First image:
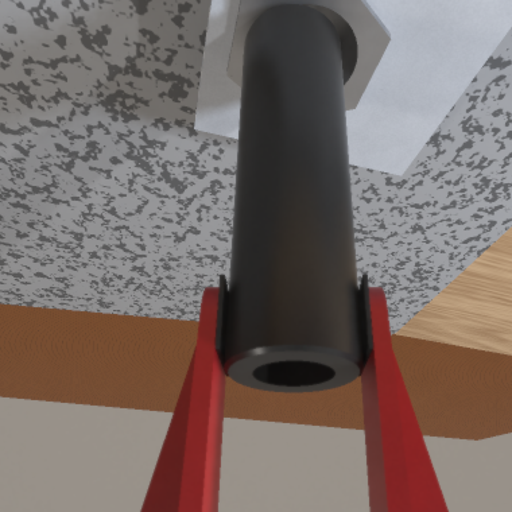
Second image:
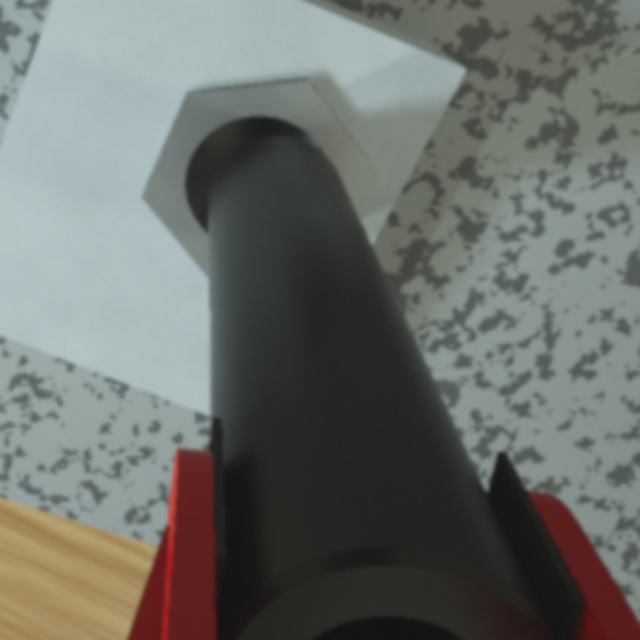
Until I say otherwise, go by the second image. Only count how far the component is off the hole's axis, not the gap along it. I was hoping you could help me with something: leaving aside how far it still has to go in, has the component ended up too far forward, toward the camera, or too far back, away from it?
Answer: back
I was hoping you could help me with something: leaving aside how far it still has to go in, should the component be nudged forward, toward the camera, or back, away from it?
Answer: forward
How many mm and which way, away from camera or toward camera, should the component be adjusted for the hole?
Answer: 3.7 mm toward the camera.
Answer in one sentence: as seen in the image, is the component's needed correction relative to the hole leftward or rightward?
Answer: Its needed correction is leftward.
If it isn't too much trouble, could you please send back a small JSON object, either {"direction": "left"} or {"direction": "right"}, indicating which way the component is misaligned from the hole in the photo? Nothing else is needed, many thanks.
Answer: {"direction": "right"}
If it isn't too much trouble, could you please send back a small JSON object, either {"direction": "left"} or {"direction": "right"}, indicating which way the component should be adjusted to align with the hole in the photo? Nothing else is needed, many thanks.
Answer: {"direction": "left"}
